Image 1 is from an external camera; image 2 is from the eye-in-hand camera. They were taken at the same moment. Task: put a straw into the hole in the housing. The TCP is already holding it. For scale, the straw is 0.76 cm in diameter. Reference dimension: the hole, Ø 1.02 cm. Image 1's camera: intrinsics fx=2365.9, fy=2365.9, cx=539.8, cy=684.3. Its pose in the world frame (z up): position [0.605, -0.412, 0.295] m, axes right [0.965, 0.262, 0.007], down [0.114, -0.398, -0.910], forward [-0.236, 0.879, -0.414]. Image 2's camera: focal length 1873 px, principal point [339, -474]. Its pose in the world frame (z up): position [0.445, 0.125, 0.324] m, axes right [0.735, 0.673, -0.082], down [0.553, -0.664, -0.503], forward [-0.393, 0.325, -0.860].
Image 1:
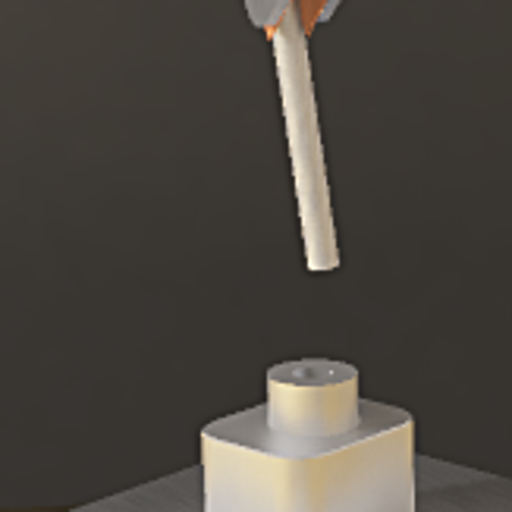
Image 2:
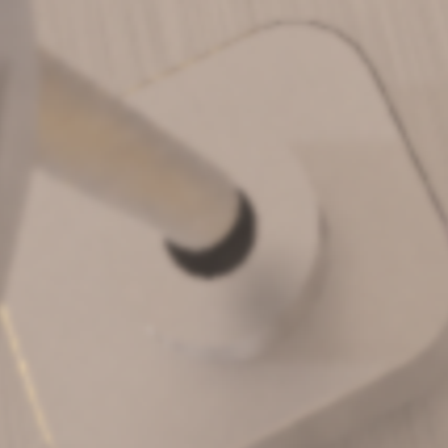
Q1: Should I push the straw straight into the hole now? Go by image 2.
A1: Not yet. Swing the straw's upper end 7.7 deg to the right, pivoting on its tip. Shift the straw 3 mm to the left and 3 mm toward the top of the picture. Then push it straight in.
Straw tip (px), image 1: [323, 265]
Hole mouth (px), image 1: [312, 372]
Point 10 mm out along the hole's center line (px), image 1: [311, 334]
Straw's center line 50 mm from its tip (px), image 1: [293, 64]
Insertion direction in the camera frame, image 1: [-0.01, 0.91, 0.41]
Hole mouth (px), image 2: [210, 228]
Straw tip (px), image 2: [198, 204]
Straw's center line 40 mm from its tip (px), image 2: [45, 114]
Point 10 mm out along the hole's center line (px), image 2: [196, 210]
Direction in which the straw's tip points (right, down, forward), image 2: [0.21, 0.47, 0.85]
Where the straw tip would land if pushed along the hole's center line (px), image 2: [237, 256]
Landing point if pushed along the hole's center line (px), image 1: [327, 374]

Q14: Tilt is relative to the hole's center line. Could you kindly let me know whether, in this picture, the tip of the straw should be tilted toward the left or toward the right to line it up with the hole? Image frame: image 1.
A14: The tip should be tilted toward the left.

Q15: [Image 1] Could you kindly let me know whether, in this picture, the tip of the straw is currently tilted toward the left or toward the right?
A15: The tip is tilted toward the right.
